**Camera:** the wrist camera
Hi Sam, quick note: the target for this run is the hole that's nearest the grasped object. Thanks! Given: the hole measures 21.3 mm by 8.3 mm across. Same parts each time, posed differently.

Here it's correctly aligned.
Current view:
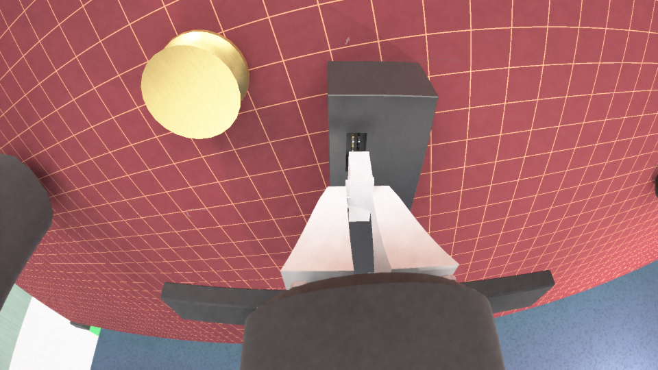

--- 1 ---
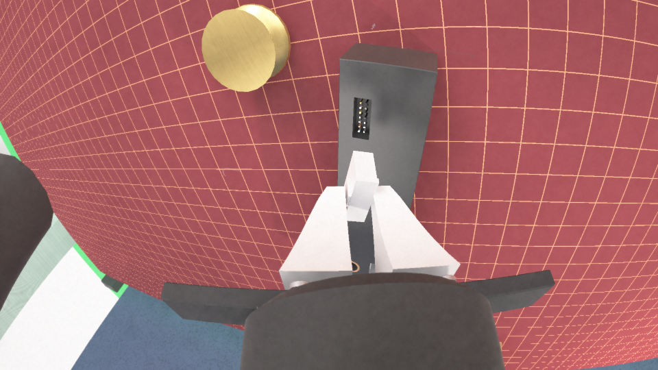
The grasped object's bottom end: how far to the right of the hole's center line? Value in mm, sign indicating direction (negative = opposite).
7.2
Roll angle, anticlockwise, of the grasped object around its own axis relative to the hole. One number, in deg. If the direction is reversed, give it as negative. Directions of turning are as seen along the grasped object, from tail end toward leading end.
-10
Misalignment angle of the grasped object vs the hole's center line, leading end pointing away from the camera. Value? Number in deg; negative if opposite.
-1
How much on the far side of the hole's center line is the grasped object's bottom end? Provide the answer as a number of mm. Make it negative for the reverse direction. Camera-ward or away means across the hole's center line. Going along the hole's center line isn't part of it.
5.1
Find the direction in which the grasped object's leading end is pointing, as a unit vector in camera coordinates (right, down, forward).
[-0.01, -0.71, 0.70]

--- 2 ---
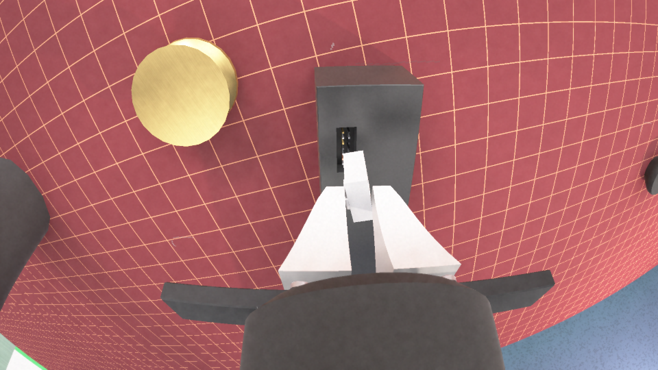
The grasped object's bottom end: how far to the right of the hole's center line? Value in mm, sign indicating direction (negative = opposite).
2.0
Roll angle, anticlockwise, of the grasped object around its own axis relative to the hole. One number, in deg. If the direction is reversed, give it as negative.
11
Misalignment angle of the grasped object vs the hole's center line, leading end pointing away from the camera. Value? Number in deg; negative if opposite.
-10
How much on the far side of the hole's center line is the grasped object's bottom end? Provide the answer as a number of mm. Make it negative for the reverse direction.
4.6
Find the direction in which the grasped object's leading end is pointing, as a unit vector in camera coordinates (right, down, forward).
[-0.01, -0.71, 0.70]

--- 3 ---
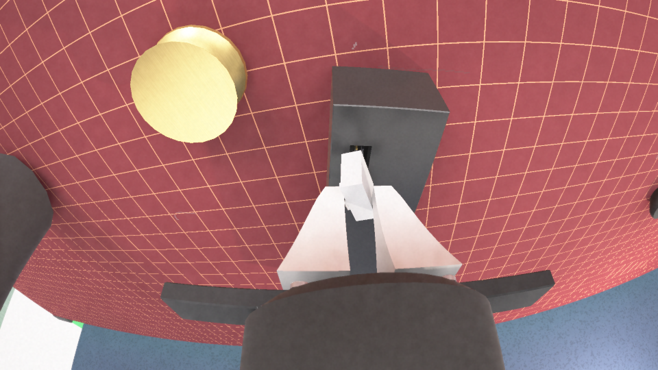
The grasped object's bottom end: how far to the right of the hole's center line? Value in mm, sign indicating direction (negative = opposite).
-0.1
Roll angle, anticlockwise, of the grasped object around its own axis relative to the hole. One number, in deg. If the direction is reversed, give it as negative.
21
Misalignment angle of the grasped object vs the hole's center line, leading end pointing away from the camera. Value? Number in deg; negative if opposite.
-5
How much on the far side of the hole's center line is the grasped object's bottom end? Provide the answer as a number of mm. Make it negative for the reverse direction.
0.1
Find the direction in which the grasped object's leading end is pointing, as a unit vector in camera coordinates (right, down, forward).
[0.04, -0.77, 0.64]

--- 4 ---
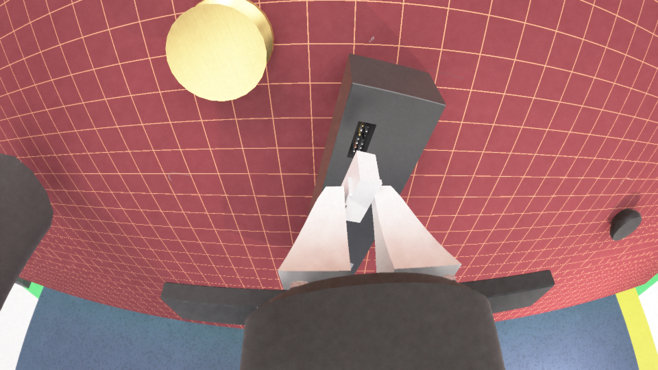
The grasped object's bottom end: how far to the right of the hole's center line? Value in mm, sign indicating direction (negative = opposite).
-2.8
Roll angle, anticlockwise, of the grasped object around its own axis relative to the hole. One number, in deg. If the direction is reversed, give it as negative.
-4
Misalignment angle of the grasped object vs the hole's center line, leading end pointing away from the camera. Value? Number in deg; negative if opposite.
1
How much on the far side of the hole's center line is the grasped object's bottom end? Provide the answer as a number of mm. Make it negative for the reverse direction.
-2.7
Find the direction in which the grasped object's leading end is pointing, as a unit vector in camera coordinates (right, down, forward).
[-0.01, -0.69, 0.72]

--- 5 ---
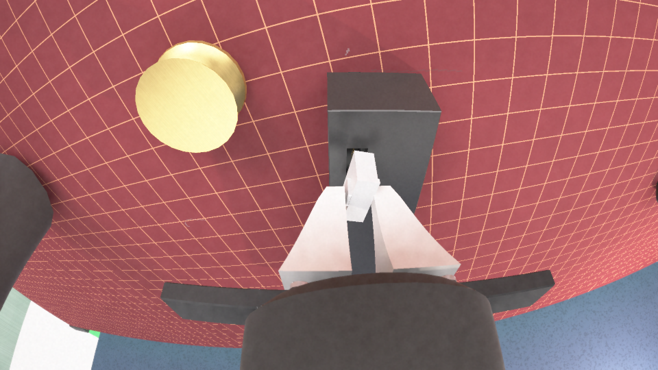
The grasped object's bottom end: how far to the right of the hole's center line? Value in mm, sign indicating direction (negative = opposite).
0.3
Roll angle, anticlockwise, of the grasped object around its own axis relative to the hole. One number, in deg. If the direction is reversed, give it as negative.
-12
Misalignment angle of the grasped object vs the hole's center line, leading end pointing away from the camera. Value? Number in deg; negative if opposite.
0
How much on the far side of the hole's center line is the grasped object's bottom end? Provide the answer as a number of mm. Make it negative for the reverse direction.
-2.6
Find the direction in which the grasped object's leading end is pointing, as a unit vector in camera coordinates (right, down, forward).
[-0.01, -0.71, 0.70]

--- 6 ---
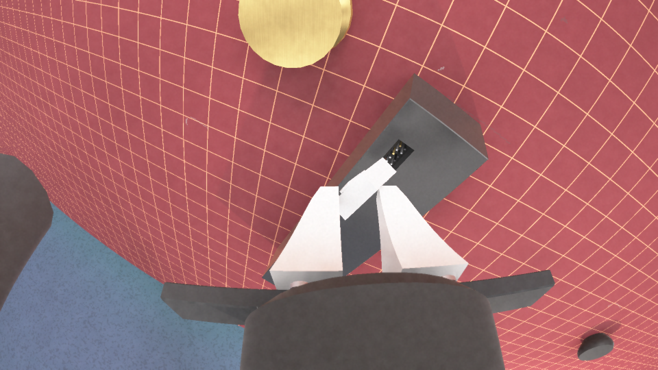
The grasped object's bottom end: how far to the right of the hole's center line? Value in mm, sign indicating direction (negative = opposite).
-4.8
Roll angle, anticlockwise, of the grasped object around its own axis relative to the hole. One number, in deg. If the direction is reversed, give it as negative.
-1
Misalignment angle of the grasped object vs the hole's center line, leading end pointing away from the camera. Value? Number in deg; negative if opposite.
5
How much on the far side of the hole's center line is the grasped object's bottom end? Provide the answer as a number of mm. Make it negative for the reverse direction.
0.8
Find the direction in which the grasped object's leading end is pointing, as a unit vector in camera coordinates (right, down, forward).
[0.58, -0.41, 0.70]

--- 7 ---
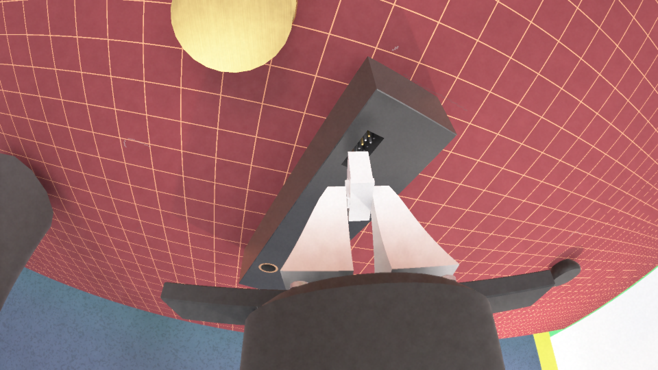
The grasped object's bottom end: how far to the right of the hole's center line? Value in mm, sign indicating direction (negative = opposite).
-3.0
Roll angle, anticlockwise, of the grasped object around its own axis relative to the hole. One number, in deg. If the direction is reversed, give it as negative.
30
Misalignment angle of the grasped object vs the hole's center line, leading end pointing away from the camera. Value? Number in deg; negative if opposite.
-3
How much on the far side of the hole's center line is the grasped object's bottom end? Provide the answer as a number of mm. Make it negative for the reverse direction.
-0.5
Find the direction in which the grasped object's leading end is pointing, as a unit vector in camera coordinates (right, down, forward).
[-0.04, -0.74, 0.67]
